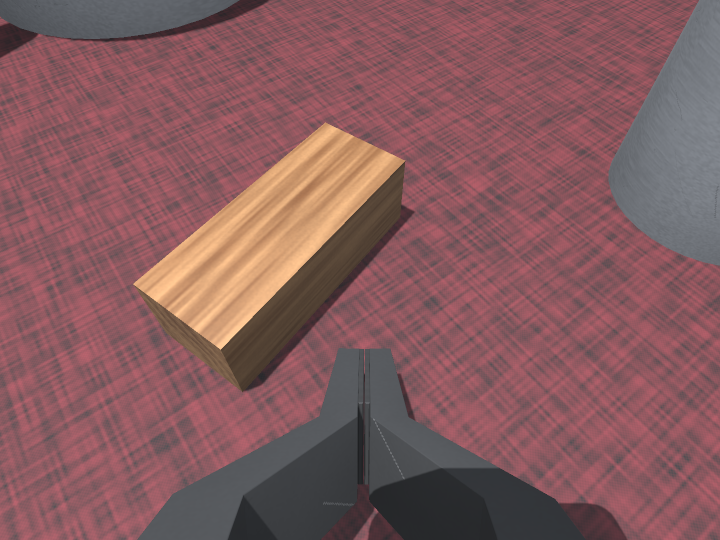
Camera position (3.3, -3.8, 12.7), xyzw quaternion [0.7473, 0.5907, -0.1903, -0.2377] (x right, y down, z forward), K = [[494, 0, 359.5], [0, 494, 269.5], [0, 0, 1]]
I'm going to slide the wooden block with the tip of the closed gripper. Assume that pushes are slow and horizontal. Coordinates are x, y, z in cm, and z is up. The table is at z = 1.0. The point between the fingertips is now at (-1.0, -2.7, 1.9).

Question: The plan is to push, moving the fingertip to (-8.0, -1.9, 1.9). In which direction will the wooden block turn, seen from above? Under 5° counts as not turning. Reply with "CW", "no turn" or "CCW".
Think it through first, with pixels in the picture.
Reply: The push goes from (364, 384) to (336, 172).
In the picture, it goes mostly up.
The center of mass is at (287, 245). Projected to the push's height, it's at (288, 251).
The push's line passes right of the center of mass.
Pushing up, right of the center of mass, turns it counterclockwise.
Answer: CCW

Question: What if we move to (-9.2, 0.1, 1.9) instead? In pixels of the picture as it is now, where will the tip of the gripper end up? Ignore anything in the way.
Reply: (388, 137)
